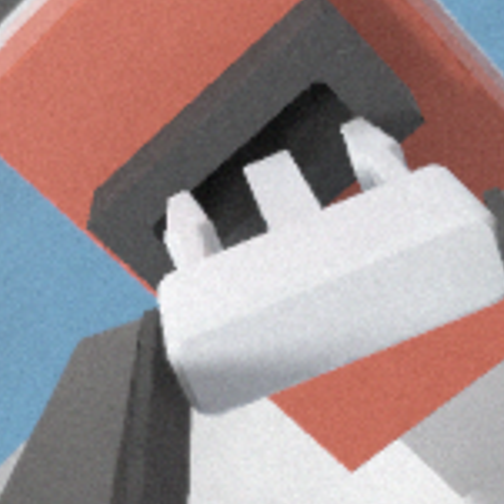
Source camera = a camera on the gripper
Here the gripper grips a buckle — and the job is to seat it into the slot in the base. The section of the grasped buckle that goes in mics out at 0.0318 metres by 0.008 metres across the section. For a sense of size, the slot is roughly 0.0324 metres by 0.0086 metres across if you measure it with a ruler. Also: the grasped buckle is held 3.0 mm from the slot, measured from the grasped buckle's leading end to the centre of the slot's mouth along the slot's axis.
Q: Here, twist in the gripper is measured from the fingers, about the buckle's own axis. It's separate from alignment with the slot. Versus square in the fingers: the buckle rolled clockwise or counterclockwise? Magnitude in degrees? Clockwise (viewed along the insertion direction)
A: 0°
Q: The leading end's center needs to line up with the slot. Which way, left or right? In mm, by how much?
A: left, 3 mm
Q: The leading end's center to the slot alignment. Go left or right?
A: left
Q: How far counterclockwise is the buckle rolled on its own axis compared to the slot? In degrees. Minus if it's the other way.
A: -22
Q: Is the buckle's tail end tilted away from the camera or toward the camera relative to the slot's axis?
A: toward
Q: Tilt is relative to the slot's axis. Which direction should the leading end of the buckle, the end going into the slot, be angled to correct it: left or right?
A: right
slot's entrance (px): [252, 176]
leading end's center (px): [274, 183]
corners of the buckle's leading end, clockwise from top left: [166, 198], [362, 116], [381, 169], [189, 249]
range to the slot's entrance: 16.7 cm
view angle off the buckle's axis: 19°
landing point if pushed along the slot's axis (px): [273, 175]
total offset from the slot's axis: 3 mm
